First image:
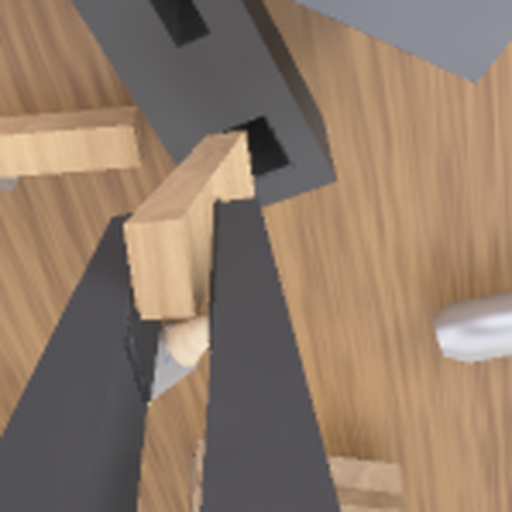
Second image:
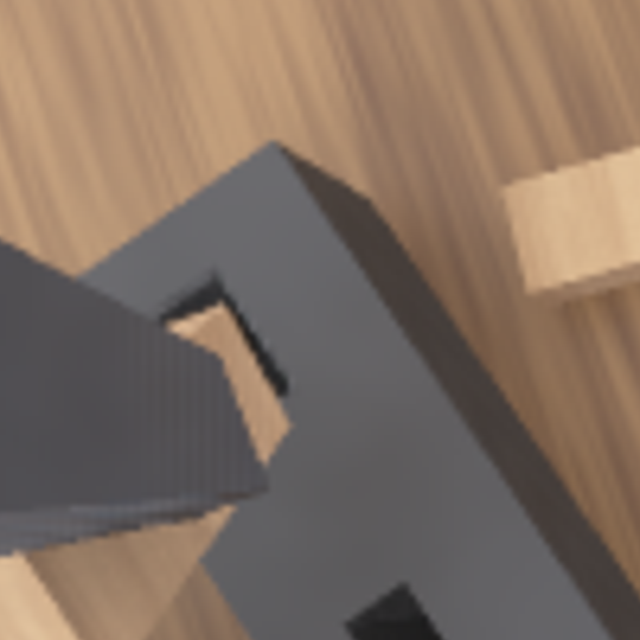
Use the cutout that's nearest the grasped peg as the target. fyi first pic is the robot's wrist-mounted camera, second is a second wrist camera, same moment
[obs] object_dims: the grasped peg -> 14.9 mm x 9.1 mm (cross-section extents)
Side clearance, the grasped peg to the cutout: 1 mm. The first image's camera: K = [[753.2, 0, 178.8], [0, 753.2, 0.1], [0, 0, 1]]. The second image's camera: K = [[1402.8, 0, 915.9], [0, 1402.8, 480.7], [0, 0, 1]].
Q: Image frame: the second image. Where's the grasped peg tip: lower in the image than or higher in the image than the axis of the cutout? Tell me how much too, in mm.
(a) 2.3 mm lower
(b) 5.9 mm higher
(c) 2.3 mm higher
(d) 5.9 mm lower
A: a
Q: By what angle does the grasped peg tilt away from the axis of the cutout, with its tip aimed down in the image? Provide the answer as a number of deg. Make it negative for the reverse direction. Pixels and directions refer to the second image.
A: -18
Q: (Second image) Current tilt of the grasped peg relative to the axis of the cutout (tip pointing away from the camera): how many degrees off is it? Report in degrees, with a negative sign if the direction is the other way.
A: +21
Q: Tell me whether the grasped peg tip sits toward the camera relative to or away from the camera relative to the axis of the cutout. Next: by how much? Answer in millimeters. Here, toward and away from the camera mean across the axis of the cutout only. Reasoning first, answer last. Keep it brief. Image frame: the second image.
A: The second image: tip at (218, 381), cutout at (211, 358)
The first image: tip at (230, 164), cutout at (257, 150)
Let g be the gap along the axis, d the offset away from the second image's camera, and s the offset downward in the second image
s ≈ 2.3 mm
In the second image it looks -1.3 mm out along the axis: 0.5 g + 0.86 d - 0.01 s = -1.3
In the first image it looks -6.5 mm across the axis (right is positive): 0.88 d + 0.48 s = -6.5
Solving: g = 12.3 mm, d = -8.6 mm
Final answer: toward, 8.6 mm
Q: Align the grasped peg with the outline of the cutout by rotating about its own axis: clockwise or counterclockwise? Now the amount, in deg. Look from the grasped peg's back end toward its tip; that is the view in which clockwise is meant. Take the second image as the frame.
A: counterclockwise, 14 deg
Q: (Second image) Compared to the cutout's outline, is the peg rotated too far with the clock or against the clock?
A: with
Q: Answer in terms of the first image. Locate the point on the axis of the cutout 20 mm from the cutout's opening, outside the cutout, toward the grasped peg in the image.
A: (261, 205)
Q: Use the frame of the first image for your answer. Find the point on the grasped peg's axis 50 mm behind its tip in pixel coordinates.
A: (181, 237)
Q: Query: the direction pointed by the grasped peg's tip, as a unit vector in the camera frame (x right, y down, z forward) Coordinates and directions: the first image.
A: [0.23, -0.04, 0.97]
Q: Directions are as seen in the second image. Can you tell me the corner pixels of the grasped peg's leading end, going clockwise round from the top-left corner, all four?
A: (143, 335), (224, 304), (290, 425), (212, 455)
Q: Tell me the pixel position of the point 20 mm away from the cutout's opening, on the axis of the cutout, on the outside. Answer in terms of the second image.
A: (108, 330)
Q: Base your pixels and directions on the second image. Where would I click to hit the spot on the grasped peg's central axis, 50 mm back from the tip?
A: (61, 547)
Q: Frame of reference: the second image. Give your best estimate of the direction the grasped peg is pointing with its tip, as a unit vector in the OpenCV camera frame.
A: [-0.21, -0.32, 0.92]
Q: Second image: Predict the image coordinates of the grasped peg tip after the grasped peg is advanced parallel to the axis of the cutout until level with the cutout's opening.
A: (274, 395)
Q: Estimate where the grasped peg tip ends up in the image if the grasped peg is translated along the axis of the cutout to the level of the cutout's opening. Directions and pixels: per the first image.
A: (229, 132)
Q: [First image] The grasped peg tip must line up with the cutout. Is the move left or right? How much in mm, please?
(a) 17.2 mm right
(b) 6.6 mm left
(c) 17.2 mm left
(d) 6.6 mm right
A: d
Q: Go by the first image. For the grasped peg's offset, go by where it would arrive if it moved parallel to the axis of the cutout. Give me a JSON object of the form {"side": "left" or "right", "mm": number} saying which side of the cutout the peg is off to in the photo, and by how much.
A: {"side": "left", "mm": 6.6}
